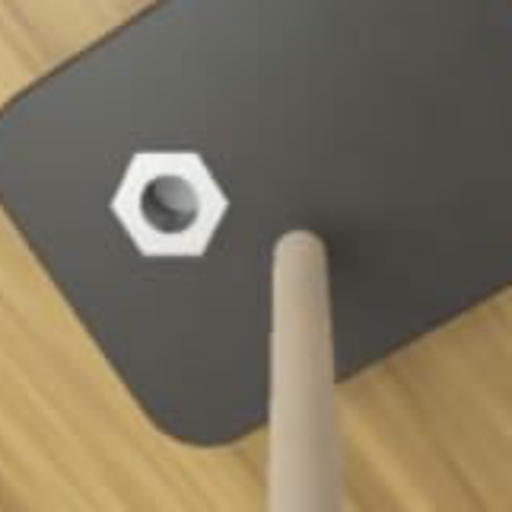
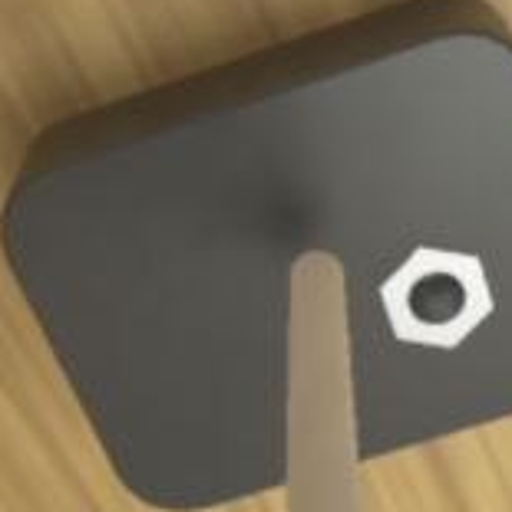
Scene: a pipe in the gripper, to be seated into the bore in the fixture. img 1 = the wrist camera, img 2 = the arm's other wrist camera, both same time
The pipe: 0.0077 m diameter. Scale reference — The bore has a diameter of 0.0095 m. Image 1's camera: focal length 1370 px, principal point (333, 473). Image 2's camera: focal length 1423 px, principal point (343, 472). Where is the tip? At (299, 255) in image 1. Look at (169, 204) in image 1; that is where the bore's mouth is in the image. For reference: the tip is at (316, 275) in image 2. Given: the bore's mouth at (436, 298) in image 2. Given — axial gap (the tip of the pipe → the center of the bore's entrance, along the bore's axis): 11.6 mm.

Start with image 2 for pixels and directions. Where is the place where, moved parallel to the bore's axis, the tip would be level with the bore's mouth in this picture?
(314, 244)
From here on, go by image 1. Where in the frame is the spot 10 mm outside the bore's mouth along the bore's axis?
(161, 218)
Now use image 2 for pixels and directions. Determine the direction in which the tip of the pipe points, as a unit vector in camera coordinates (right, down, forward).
[-0.03, -0.45, 0.89]
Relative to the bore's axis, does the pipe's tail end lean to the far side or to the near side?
near side
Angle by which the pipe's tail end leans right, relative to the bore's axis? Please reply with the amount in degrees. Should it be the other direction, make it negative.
0
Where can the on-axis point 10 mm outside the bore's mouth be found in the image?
(443, 326)
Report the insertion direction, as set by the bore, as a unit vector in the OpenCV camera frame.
[-0.05, -0.53, 0.84]
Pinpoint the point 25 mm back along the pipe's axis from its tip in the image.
(318, 337)
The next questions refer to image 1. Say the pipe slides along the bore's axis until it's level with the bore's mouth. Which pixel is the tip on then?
(302, 237)
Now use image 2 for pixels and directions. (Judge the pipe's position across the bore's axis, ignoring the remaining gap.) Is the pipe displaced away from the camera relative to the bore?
No
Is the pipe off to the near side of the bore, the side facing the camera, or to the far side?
near
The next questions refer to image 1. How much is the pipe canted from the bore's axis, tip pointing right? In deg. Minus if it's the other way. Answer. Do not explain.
-3
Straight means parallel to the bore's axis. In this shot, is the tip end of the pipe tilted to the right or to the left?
It's tilted to the left.
